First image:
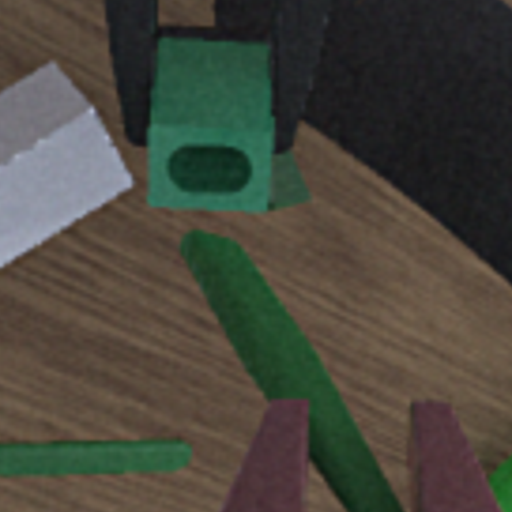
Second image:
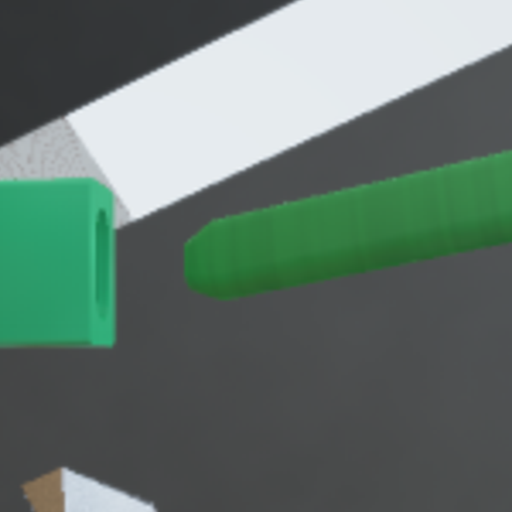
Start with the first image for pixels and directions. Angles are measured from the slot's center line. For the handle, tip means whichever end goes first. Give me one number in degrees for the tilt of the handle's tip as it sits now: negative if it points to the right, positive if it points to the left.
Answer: +10.0°

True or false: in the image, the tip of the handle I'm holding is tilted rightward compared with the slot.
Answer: False

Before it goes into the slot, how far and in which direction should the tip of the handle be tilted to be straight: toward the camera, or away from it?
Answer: 14.5° toward the camera

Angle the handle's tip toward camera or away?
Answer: toward

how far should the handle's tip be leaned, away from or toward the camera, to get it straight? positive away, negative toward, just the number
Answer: -14.5°

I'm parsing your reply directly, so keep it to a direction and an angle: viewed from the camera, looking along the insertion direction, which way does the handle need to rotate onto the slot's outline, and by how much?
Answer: counterclockwise 17.1°

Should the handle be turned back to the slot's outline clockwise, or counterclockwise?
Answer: counterclockwise

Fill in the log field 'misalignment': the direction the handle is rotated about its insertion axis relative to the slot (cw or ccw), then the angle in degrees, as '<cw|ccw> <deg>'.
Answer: cw 17.1

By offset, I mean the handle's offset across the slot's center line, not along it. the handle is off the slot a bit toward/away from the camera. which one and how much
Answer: away, 8.4 mm

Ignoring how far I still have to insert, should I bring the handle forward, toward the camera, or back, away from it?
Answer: I should bring it forward.

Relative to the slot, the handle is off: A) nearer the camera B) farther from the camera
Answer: B

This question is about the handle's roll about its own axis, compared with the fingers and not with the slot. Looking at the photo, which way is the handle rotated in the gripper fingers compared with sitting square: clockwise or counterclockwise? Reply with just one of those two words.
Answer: clockwise

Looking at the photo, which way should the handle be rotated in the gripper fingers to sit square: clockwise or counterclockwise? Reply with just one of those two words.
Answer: counterclockwise

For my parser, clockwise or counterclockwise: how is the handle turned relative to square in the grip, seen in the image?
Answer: clockwise
